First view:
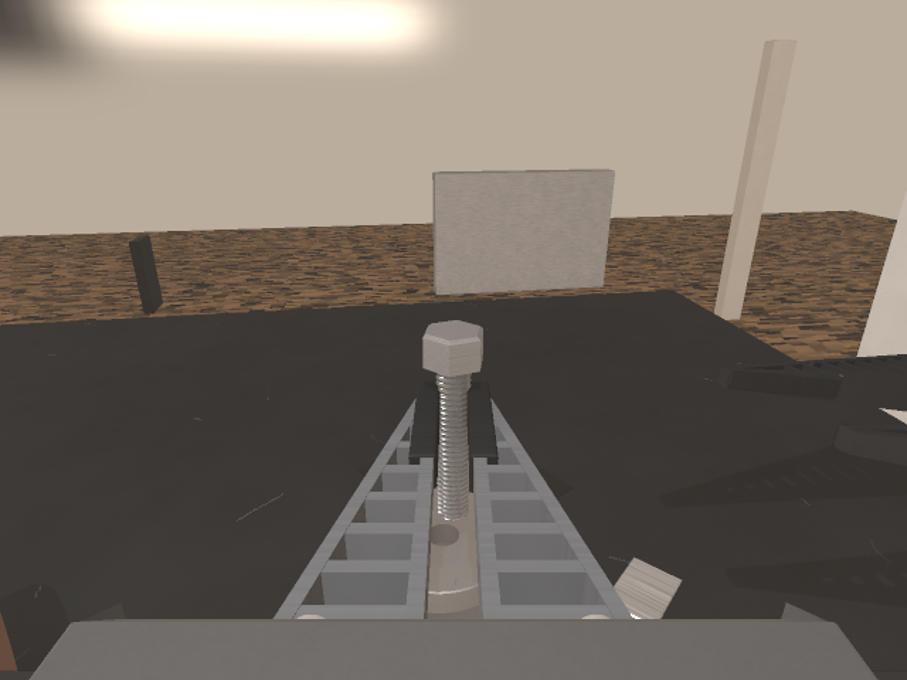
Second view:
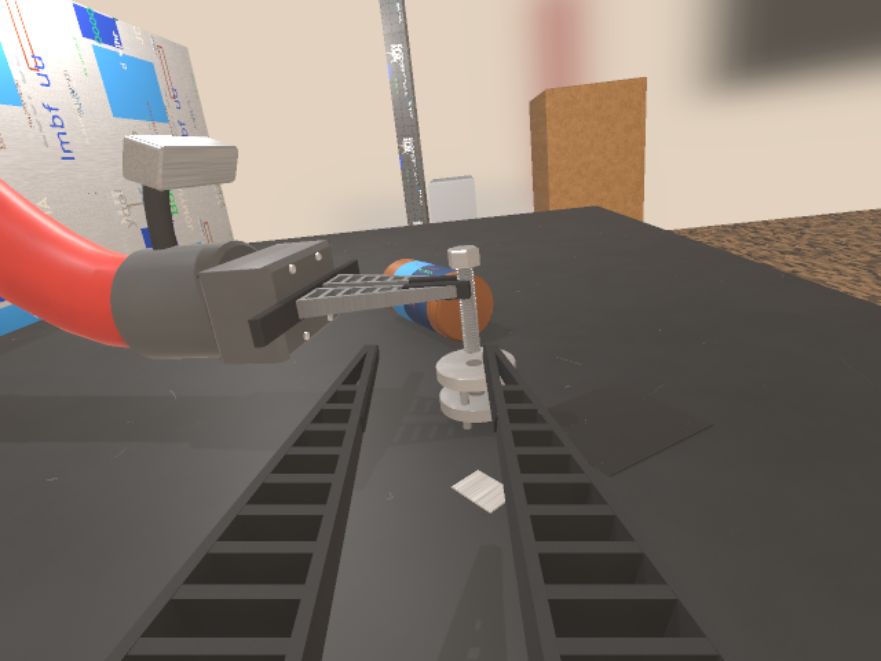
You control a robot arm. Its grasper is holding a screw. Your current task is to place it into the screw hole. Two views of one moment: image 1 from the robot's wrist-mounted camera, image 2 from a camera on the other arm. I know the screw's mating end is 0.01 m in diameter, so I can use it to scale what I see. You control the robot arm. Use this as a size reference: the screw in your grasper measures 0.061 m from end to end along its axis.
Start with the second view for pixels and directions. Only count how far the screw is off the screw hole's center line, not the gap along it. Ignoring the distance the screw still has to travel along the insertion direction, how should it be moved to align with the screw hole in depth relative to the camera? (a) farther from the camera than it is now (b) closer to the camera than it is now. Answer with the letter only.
a
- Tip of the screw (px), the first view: (453, 511)
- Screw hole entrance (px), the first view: (443, 534)
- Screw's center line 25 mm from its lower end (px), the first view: (453, 442)
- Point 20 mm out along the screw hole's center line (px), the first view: (442, 482)
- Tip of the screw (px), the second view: (472, 350)
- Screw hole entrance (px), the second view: (474, 362)
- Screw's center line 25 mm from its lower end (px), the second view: (468, 310)
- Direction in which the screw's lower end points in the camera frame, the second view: [0.11, 0.94, 0.32]
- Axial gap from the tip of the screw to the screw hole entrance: 9.2 mm
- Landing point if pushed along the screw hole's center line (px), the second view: (473, 364)
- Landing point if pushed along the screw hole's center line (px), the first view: (453, 534)
